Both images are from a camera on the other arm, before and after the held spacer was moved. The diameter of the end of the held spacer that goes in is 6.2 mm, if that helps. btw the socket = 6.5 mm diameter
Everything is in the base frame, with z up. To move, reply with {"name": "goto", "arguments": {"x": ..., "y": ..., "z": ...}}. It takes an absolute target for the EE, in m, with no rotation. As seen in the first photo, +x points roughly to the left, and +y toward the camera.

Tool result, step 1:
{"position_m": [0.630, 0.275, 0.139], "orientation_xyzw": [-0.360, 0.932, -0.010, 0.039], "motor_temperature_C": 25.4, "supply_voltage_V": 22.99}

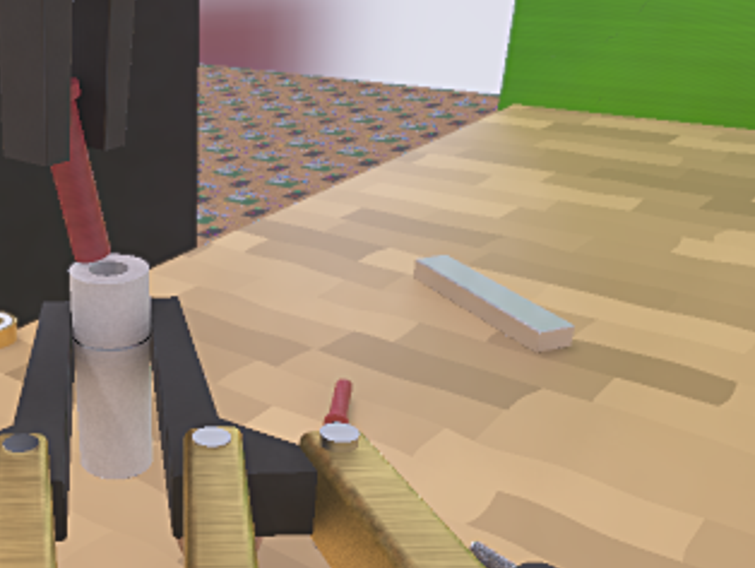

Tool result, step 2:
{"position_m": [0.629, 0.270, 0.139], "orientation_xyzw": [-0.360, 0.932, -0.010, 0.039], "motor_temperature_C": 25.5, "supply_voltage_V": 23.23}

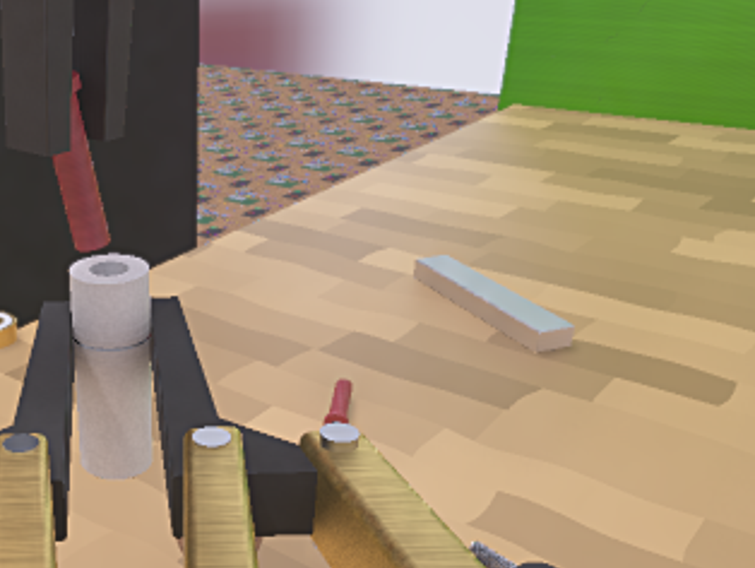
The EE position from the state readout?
[0.629, 0.270, 0.139]
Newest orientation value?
[-0.360, 0.932, -0.010, 0.039]
